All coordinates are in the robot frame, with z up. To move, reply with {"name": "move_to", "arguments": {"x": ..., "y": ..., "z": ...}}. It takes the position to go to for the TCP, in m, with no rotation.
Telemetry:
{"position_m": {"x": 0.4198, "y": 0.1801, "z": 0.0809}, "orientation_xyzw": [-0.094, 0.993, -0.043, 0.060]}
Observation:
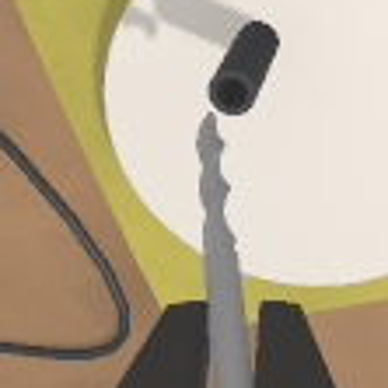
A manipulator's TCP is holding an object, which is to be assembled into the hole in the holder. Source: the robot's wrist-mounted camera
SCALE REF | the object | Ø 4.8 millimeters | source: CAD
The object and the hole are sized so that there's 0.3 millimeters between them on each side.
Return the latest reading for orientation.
[-0.094, 0.993, -0.043, 0.060]

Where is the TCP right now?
{"x": 0.4198, "y": 0.1801, "z": 0.0809}

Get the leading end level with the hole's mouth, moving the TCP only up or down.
{"name": "move_to", "arguments": {"x": 0.4198, "y": 0.1801, "z": 0.0792}}
